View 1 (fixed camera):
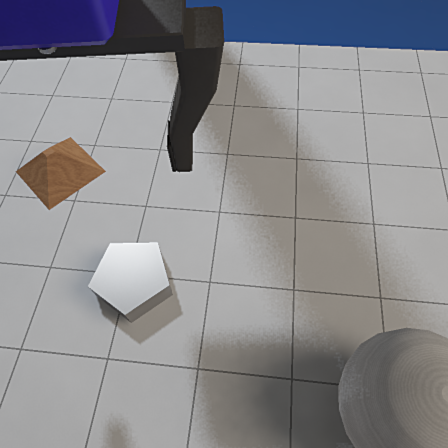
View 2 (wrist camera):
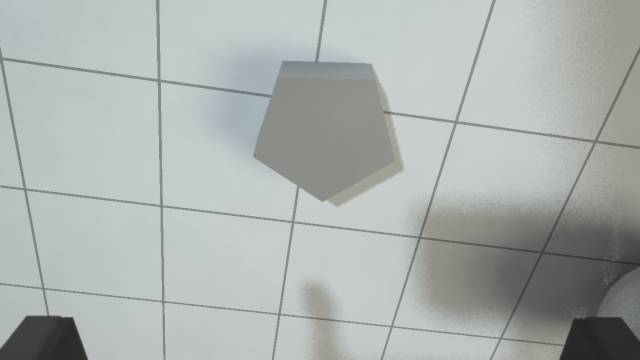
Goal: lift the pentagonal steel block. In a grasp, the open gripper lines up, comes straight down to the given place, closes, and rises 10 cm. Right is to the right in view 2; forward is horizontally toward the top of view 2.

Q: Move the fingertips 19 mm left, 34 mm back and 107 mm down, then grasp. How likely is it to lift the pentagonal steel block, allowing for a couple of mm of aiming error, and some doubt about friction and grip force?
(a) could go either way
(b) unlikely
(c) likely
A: b
